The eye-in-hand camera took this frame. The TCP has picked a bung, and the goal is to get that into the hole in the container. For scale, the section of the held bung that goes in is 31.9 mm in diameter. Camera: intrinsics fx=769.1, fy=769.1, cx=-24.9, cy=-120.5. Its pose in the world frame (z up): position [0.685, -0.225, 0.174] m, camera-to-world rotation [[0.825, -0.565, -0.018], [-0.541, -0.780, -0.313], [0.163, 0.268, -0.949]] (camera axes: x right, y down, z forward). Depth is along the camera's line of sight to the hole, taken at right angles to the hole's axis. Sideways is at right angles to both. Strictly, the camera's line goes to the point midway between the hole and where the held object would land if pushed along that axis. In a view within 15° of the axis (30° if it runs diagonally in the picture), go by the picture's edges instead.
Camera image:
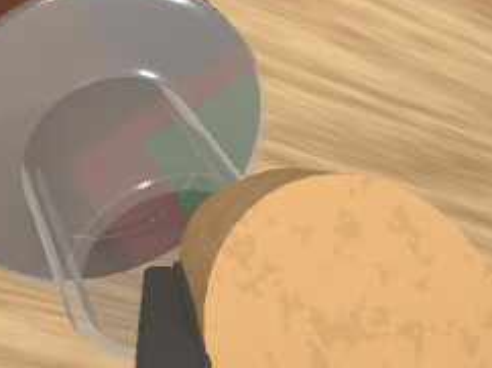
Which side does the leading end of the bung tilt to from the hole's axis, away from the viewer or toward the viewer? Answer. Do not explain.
away
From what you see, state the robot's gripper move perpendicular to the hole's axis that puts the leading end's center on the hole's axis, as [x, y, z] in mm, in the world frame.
[-12.9, -6.5, 0.0]
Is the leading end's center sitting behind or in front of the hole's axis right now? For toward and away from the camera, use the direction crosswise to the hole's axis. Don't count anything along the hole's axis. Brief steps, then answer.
Leading end at [263, 270], hole at [172, 272]
Gap along the axis ≈ 14.5 mm
Pushed straight in, it lands at [218, 205]
Its miss has a component of 33.4 px toward the viewer
Scale that way ≈ 4.62 px/mm
Offset = 33.4 / 4.62 = 7.2 mm
Answer: in front
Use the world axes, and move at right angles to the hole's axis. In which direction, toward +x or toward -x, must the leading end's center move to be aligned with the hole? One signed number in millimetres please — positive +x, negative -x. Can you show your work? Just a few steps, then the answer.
Move to the right ≈ -12.5 mm, along [1.00, -0.05, 0.00]
Move away from the viewer ≈ 7.2 mm, along [-0.05, -1.00, 0.00]
x: -12.5 × 1.0 + 7.2 × -0.05 = -12.9 mm
Answer: -12.9
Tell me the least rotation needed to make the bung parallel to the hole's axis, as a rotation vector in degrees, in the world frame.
[31, -9, 0]
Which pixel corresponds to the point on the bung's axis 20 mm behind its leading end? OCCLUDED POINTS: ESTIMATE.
[319, 309]
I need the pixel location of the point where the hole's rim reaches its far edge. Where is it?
[210, 332]
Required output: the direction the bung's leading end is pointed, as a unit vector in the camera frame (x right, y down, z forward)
[0.02, 0.25, 0.97]
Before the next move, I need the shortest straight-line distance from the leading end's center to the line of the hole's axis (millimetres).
14.5
